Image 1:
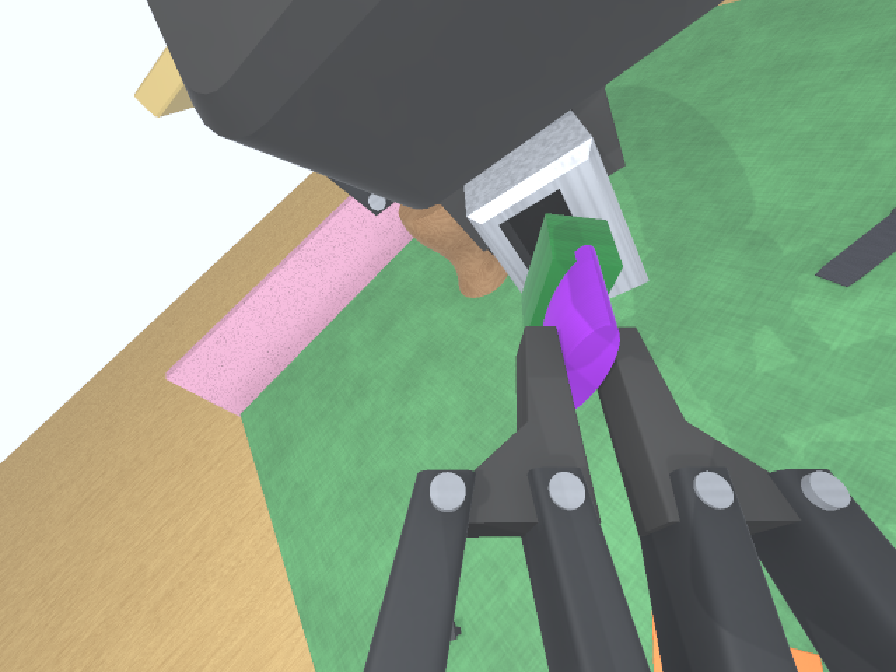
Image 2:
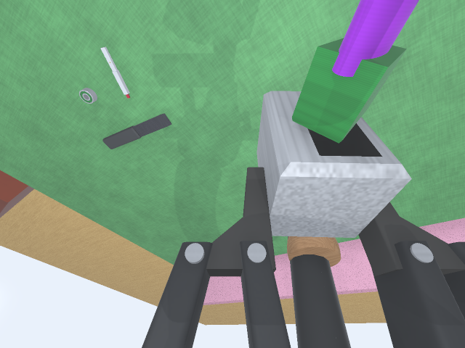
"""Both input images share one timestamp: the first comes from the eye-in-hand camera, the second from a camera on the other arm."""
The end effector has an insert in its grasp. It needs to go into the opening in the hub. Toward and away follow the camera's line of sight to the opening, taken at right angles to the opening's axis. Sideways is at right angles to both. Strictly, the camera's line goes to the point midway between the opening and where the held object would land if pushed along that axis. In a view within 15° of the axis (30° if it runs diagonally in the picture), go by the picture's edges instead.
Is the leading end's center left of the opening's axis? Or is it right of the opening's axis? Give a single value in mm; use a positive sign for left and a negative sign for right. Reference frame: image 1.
-0.9
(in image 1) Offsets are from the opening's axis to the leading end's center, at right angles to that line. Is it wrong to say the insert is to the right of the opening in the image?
No
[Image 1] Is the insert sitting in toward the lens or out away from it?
out
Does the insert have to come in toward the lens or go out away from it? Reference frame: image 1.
in
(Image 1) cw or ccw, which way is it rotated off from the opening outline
cw
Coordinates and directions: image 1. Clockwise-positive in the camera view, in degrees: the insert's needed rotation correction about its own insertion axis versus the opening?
-39°
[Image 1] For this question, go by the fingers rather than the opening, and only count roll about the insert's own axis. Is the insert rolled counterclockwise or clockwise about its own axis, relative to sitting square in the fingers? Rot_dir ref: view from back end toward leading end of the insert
Clockwise
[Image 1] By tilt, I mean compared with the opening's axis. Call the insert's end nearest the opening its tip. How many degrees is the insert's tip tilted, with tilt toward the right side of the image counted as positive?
6°
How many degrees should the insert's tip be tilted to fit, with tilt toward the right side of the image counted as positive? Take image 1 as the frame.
-6°
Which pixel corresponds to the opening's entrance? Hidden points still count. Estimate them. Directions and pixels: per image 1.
x=551, y=248
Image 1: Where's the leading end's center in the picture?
x=559, y=258
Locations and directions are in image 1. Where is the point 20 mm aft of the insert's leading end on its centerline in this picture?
x=570, y=319
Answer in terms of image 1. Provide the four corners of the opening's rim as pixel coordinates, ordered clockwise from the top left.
x=498, y=225, x=559, y=188, x=599, y=269, x=545, y=295
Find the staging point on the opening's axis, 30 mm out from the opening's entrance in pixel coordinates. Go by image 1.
x=584, y=339
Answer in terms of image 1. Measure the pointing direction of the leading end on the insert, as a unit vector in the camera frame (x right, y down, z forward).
[0.08, -0.75, 0.66]
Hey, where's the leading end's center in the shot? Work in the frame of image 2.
x=330, y=116
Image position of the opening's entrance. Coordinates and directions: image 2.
x=333, y=126
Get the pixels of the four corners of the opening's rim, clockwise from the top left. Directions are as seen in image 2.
x=297, y=105, x=343, y=106, x=382, y=156, x=319, y=155
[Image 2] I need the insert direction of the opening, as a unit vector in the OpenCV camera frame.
[0.00, 0.70, 0.71]
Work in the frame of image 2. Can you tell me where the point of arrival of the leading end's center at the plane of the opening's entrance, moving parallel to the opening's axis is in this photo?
x=328, y=122
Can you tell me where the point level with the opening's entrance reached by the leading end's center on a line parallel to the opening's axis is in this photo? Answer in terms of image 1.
x=557, y=253
